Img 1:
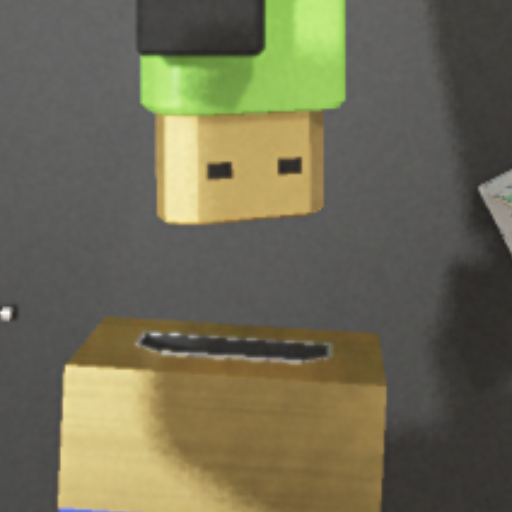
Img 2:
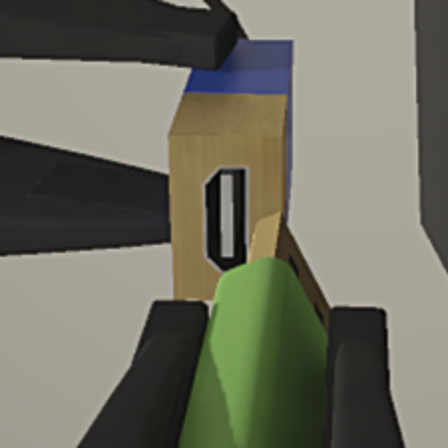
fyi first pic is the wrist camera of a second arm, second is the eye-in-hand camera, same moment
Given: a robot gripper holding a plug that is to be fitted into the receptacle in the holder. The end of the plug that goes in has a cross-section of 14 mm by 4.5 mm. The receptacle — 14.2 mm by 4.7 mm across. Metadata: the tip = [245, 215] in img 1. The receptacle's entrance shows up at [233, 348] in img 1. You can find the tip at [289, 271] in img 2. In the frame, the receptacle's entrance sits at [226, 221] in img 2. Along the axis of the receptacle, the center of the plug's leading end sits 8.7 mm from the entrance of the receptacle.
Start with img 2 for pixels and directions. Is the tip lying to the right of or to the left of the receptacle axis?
right

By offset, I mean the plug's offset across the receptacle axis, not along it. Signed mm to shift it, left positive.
8 mm

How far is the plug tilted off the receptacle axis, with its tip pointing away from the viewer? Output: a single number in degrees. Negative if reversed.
3

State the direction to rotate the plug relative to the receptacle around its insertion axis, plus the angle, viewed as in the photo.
clockwise, 26°

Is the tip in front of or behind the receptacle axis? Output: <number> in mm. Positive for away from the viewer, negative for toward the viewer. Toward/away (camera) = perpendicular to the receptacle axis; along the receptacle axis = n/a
-1

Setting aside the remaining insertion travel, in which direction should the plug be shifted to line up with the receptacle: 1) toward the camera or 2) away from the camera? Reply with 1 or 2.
2
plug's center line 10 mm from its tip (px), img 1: [244, 96]
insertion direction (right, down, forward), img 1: [-0.05, 1.00, 0.00]
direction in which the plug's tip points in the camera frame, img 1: [0.01, 1.00, 0.02]
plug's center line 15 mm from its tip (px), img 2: [277, 375]
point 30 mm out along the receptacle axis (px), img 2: [181, 443]
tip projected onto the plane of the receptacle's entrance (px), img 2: [293, 220]
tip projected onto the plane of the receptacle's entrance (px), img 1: [240, 319]
